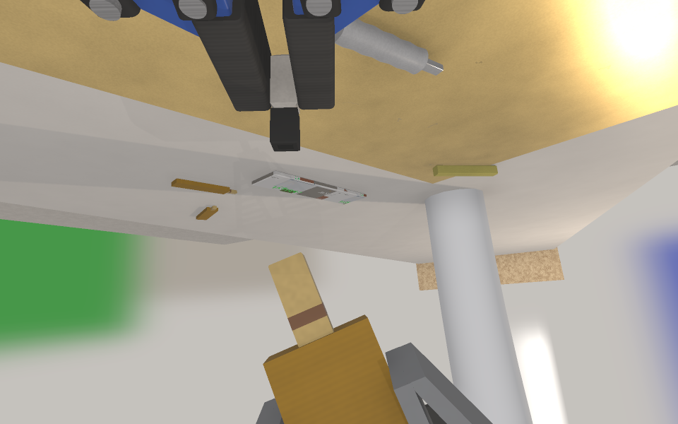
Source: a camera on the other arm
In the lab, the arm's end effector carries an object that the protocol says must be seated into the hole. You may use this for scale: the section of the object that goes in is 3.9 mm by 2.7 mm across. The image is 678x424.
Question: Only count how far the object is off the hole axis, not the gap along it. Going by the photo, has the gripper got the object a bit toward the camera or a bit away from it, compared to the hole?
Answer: A bit toward the camera, 48 mm.
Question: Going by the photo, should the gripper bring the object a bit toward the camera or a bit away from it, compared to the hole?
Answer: A bit away from the camera, 48 mm.
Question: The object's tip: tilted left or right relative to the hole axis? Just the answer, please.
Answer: Left
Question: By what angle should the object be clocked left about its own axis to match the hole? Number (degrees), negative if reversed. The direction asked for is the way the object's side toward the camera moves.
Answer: 0
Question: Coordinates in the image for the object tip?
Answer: (286, 259)
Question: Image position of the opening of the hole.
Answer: (285, 147)
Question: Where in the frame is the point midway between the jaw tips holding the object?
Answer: (335, 391)
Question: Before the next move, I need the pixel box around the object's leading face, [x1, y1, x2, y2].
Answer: [267, 251, 303, 266]
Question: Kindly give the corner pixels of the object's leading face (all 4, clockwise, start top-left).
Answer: (267, 265), (301, 251), (303, 253), (272, 266)
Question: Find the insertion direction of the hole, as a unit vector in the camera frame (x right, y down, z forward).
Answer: [-0.04, -0.98, 0.22]
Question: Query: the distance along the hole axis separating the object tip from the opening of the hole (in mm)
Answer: 35 mm
